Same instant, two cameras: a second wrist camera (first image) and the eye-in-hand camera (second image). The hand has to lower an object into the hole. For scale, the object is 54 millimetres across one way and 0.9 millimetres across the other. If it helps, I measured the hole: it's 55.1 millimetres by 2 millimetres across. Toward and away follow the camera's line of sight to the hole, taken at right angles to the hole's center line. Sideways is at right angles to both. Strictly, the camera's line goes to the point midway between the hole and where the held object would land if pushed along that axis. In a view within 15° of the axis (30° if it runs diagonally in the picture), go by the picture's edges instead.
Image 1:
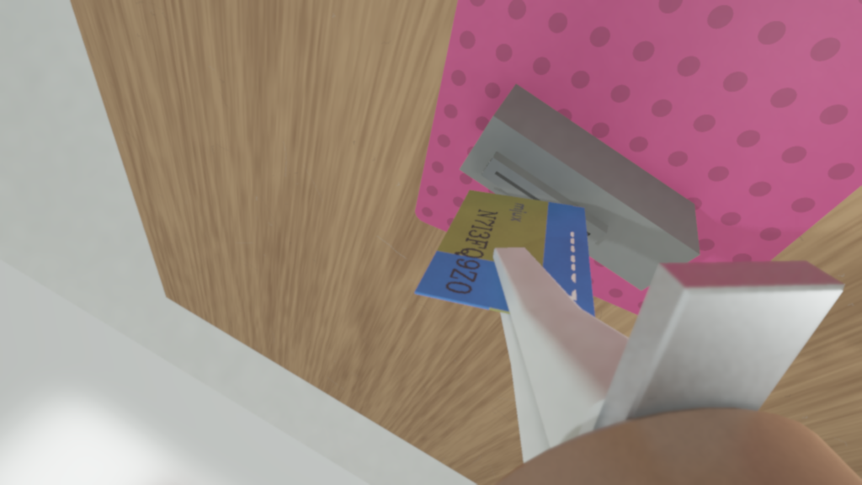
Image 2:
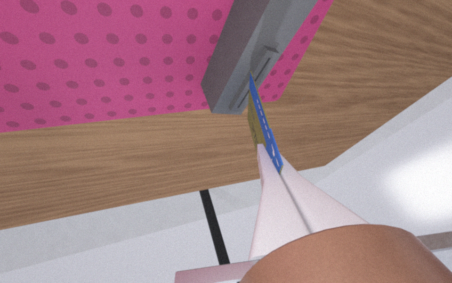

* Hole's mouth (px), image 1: (542, 203)
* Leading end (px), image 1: (525, 199)
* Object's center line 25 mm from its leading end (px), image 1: (520, 221)
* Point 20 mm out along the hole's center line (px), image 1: (533, 228)
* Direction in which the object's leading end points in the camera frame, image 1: [0.28, -0.48, 0.83]
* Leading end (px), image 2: (249, 97)
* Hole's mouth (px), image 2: (252, 85)
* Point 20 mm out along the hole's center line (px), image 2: (261, 102)
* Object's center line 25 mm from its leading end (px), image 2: (254, 117)
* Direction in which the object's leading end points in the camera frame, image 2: [-0.12, -0.79, 0.61]
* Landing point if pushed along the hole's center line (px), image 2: (246, 93)
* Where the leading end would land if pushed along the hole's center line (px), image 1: (527, 193)
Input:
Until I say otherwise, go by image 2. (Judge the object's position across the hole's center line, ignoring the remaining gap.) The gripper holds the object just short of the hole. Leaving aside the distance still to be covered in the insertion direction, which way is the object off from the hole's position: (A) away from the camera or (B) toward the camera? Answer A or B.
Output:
A
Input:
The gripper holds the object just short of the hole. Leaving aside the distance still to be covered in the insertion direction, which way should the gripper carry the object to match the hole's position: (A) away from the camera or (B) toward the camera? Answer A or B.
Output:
B
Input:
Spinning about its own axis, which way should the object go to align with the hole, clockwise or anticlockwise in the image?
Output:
It should go clockwise.
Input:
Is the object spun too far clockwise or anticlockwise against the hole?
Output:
anticlockwise
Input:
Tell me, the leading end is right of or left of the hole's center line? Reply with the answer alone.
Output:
Left
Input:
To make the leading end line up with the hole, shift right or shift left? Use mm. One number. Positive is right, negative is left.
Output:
+7.2
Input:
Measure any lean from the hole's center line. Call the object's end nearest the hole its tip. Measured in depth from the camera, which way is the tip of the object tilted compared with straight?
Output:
Away from the camera
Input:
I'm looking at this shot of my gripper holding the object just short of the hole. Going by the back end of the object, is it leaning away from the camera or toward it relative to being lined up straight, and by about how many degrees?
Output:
Toward the camera, 11°
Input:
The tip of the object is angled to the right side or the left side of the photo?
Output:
It is angled to the right side.
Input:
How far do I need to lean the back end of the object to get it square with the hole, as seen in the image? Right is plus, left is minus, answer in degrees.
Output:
8°
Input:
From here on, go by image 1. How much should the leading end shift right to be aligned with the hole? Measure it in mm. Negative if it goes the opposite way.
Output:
+8.6
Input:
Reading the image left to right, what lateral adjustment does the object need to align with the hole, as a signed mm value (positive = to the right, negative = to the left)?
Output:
+8.6 mm
